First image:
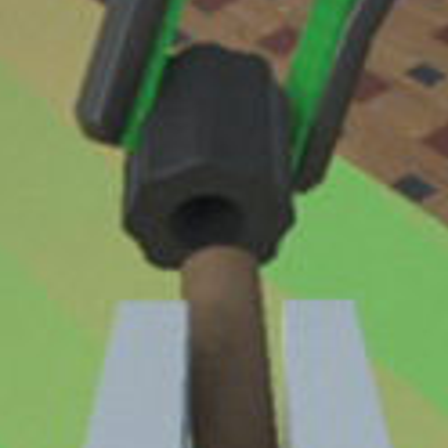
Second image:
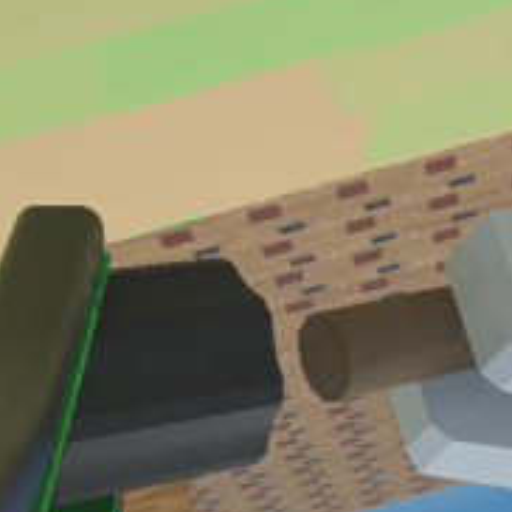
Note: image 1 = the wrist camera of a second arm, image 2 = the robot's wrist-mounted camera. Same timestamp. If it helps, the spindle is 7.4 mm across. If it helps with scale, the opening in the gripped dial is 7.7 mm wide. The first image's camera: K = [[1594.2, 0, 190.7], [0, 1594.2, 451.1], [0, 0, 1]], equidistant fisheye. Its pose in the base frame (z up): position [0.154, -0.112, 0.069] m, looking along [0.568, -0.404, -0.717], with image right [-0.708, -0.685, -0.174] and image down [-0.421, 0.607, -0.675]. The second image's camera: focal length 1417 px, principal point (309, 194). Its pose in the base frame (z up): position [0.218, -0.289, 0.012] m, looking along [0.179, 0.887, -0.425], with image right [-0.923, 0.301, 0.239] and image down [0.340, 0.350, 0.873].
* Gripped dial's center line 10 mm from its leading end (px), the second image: (112, 381)
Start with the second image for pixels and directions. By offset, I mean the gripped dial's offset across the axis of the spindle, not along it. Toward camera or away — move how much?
1.3 mm toward the camera.
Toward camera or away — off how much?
1.3 mm away from the camera.
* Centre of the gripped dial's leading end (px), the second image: (225, 363)
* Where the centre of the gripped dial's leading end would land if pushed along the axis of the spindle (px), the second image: (311, 344)
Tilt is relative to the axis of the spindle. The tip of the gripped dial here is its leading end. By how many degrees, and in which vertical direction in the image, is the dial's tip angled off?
3° down
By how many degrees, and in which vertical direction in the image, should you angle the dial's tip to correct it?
3° up
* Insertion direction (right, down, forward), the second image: [0.83, -0.12, 0.55]
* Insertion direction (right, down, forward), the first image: [0.05, 0.81, -0.58]
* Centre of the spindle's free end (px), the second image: (323, 357)
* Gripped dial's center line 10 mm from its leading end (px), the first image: (208, 153)
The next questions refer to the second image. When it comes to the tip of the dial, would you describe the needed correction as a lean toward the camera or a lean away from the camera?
Toward
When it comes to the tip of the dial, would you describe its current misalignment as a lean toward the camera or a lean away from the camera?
Away
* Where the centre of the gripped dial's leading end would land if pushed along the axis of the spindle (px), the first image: (213, 287)
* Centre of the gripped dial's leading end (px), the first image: (208, 223)
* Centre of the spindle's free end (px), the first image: (220, 274)
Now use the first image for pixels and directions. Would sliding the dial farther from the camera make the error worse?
Yes
